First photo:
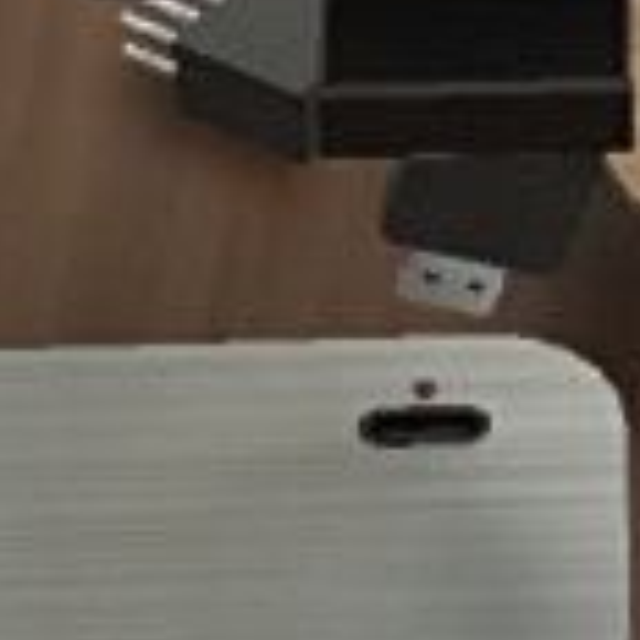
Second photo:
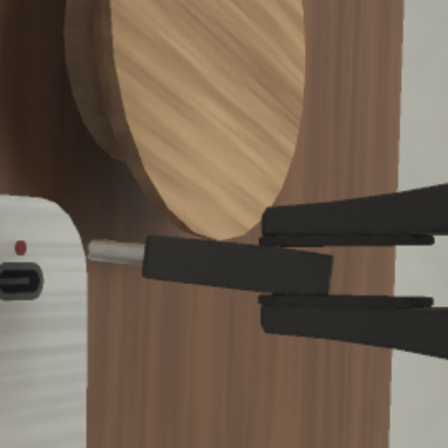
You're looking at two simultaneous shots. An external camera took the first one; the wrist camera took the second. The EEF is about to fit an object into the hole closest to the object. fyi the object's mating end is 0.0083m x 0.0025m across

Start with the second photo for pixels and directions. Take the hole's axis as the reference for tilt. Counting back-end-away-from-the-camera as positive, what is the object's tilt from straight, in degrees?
19 degrees
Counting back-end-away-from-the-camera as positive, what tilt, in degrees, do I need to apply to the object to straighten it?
-19 degrees
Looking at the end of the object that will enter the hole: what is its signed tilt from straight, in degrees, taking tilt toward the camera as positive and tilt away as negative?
19°
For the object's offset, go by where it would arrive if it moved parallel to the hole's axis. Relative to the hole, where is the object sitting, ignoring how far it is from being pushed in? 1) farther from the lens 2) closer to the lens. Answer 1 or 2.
1
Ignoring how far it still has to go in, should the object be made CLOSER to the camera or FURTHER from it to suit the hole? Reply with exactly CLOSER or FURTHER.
CLOSER
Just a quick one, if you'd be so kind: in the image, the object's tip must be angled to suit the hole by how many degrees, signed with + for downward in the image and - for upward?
+7°
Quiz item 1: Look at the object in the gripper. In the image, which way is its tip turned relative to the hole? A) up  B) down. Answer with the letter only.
A
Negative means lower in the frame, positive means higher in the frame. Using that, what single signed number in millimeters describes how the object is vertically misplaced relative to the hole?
+4.1 mm
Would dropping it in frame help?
Yes
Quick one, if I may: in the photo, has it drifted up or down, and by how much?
Up, 4.1 mm
